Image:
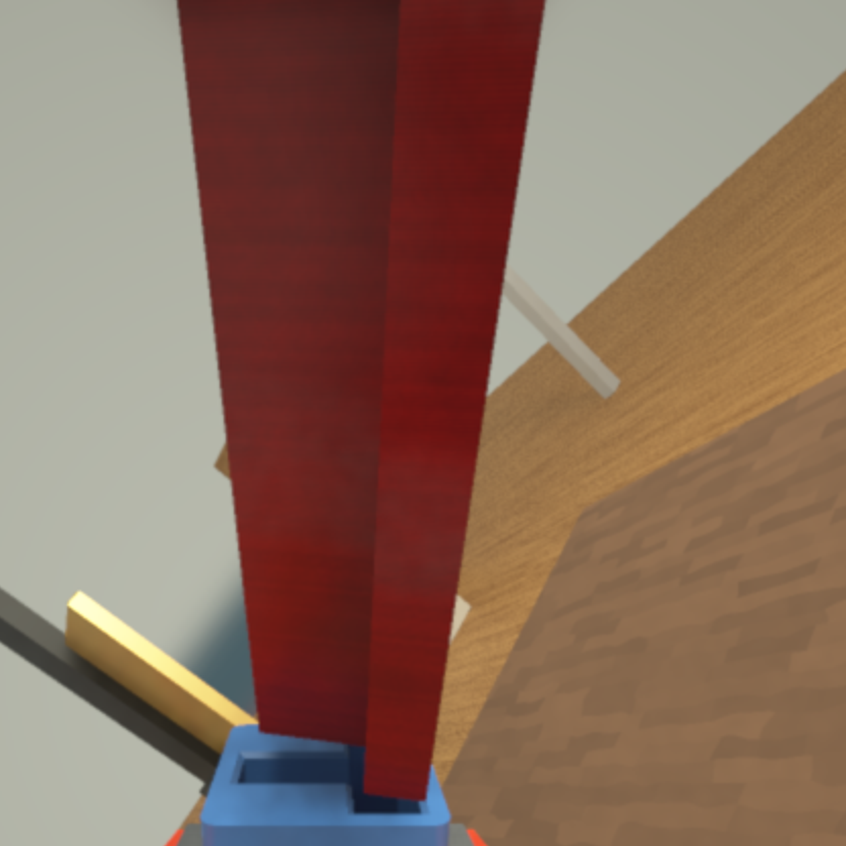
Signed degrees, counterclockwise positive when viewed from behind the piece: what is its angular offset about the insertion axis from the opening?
-11
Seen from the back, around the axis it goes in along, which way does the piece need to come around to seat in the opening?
Counterclockwise
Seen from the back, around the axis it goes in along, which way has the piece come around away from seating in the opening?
Clockwise
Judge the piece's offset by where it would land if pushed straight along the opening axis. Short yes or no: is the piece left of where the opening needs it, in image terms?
No
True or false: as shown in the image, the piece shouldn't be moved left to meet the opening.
False
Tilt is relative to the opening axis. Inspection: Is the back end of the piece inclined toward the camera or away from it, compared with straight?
The back end is inclined 22° toward the camera.
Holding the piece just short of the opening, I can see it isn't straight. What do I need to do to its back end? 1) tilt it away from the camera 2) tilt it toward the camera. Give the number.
1
